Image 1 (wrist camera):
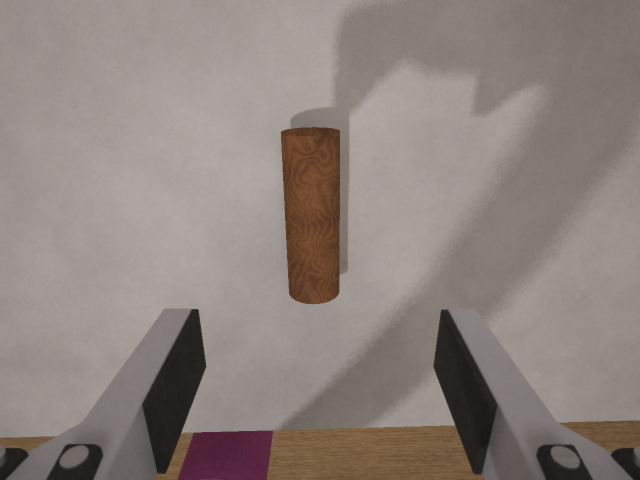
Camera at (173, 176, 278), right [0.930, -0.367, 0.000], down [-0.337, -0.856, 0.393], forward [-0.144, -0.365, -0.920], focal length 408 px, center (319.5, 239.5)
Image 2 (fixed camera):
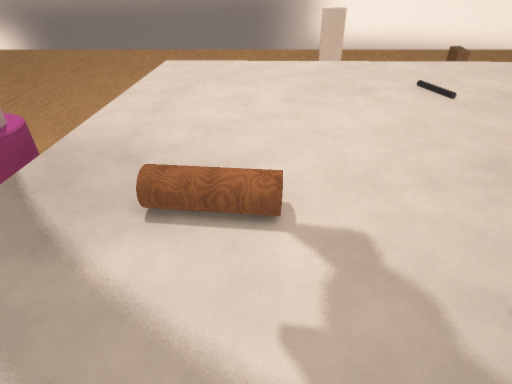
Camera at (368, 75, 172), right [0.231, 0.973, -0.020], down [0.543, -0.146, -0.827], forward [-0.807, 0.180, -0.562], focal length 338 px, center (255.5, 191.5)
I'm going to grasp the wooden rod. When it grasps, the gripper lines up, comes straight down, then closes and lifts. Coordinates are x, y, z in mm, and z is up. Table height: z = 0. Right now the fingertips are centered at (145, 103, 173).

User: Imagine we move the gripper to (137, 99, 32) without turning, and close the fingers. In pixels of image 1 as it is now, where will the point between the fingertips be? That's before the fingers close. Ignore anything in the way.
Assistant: (310, 211)

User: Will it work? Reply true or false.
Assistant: false
